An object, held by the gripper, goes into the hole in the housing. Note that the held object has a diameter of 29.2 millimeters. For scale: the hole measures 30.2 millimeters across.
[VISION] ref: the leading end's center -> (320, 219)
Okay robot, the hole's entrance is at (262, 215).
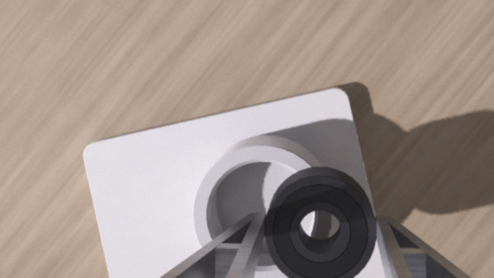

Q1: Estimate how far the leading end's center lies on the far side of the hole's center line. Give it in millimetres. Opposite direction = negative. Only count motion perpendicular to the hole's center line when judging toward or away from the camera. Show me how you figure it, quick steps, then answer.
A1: Leading end at (320, 219), hole at (262, 215)
Gap along the axis ≈ 4.8 mm
Pushed straight in, it lands at (320, 213)
Its miss has a component of 10.6 px closer to the camera
Scale that way ≈ 3.49 px/mm
Offset = 10.6 / 3.49 = 3.0 mm
Final answer: -3.0
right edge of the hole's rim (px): (313, 223)
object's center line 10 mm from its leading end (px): (320, 232)
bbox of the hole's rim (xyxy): [210, 162, 314, 267]
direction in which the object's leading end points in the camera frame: [0.04, 0.02, 1.00]
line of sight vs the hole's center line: 19 degrees
